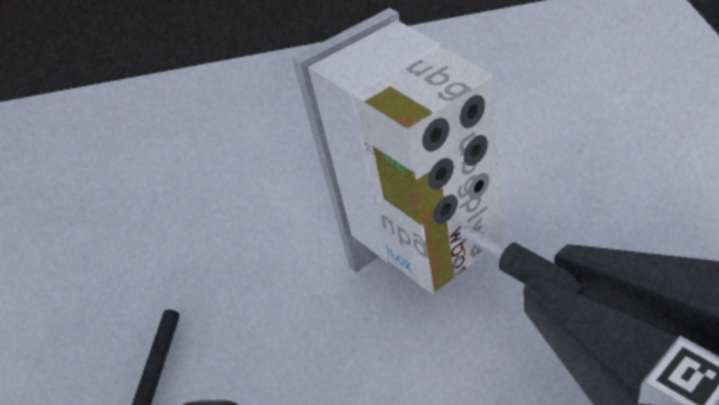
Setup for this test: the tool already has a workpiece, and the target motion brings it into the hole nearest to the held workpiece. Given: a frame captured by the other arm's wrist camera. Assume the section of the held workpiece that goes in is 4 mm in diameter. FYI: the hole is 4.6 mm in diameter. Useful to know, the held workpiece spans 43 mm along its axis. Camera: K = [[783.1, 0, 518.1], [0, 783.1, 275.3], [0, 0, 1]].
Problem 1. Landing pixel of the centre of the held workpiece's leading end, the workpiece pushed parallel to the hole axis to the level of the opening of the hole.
[439, 214]

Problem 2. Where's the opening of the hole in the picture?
[445, 209]

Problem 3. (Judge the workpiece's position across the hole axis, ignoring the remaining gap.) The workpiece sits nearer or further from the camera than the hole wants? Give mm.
Nearer, 1.4 mm.

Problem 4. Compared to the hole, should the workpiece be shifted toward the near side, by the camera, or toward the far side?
Toward the far side, 1.4 mm.

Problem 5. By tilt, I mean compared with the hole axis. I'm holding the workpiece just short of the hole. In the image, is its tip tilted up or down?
Down

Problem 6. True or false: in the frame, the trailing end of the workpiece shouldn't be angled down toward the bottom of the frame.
False

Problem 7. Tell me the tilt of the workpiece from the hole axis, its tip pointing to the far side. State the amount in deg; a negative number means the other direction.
-3

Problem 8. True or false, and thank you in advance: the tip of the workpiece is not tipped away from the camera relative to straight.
True

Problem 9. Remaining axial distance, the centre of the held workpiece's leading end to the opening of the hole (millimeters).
10.8 mm

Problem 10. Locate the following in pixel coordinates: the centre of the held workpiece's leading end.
[462, 230]

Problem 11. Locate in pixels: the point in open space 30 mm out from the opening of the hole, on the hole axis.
[514, 256]

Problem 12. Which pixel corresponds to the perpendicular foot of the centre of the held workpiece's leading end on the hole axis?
[469, 225]
